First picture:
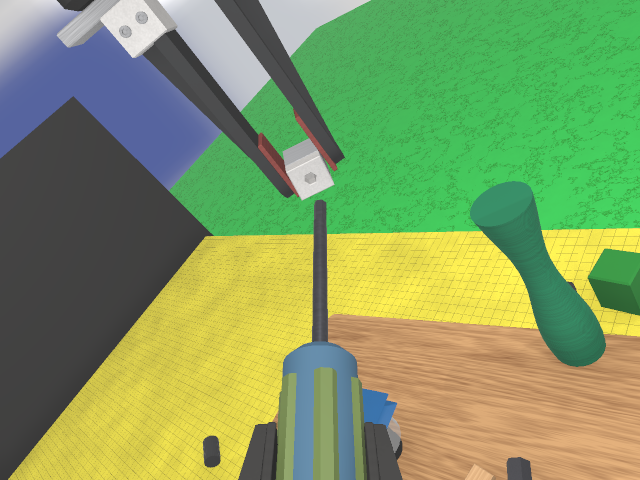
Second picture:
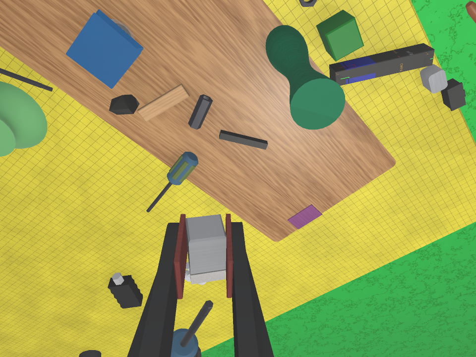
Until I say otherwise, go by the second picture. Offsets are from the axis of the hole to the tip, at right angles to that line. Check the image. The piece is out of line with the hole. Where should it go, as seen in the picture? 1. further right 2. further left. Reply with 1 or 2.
2
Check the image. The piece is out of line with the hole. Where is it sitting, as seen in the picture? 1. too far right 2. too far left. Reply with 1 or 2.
1
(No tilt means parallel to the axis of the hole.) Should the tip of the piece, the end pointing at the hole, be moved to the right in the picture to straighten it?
No
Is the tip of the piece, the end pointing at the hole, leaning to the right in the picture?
Yes
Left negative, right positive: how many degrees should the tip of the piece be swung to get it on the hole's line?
-15°
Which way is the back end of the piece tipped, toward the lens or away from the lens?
Away from the lens
